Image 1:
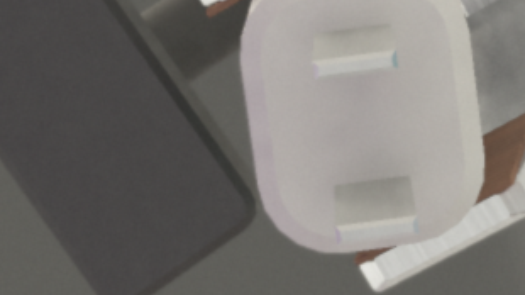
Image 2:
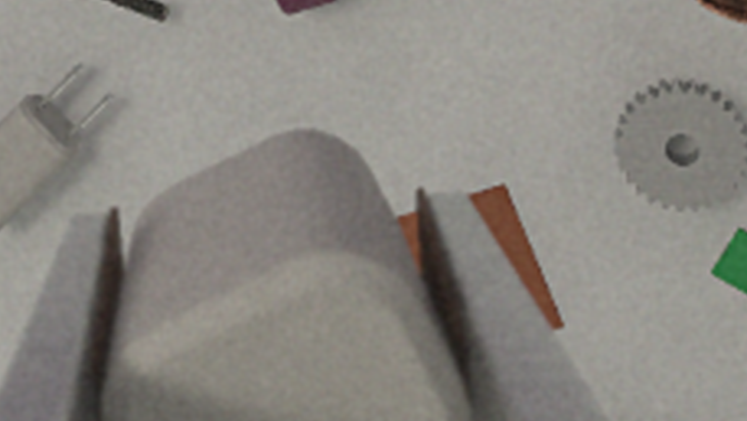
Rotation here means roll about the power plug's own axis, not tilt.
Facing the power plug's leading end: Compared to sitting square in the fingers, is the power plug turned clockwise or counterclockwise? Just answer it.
Clockwise
